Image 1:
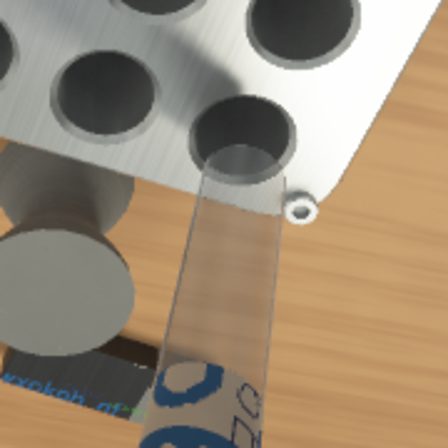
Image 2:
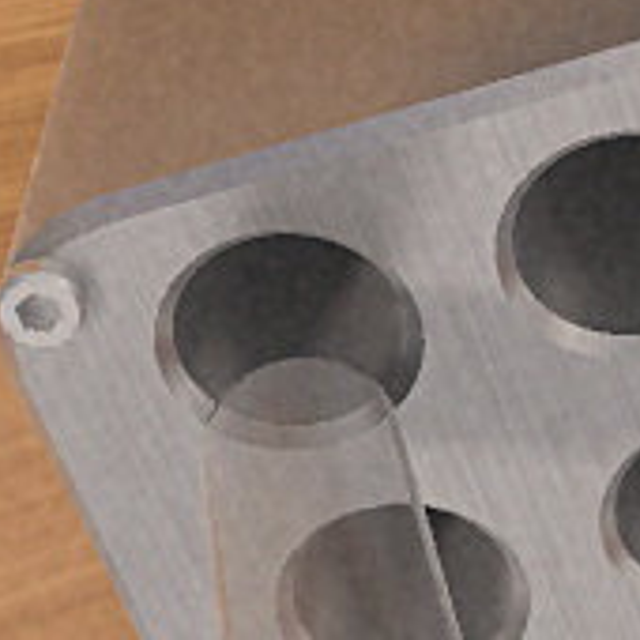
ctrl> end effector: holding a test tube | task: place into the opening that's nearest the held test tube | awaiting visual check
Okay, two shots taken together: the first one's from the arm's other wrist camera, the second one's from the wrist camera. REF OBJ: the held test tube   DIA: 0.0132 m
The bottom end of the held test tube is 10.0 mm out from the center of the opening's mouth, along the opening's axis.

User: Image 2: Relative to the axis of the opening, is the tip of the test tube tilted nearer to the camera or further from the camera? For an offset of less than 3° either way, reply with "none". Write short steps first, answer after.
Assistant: If it were straight, the test tube would be seen about 41° from end-on
It's seen about 32° from end-on
Its tail end leans 41 - 32 = 9° nearer to the camera, so its tip points further from the camera
Answer: further
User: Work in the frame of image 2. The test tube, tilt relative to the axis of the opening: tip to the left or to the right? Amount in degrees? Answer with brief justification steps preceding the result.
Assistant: Tip at (298, 441)
10 mm back along its center line: (317, 530)
If it were straight, that would be at (291, 553)
The difference has a component of 24.0 px to the right
At about 16.47 px/mm, that's 24.0 / 16.47 = 1.5 mm
Its tail end leans asin(1.5 / 10) = 9° that way, so its tip points to the left
Answer: 9° left
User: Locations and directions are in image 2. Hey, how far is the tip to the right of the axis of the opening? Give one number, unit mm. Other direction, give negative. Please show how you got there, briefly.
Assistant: Tip at (298, 441), opening at (289, 342)
Gap along the axis ≈ 10.0 mm
Pushed straight in, it lands at (305, 342)
Its miss has a component of 16.1 px to the right
Scale that way ≈ 14.46 px/mm
Offset = 16.1 / 14.46 = 1.1 mm
Answer: +1.1
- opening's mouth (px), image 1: (242, 141)
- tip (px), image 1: (244, 175)
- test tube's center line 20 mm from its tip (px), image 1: (229, 267)
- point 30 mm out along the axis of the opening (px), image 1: (267, 271)
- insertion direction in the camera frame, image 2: [0.00, -0.39, 0.92]
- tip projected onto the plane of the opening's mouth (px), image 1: (237, 137)
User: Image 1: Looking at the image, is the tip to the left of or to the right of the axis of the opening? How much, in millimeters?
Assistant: 0.7 mm left
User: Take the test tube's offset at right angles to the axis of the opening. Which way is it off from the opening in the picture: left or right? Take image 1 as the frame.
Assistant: Left
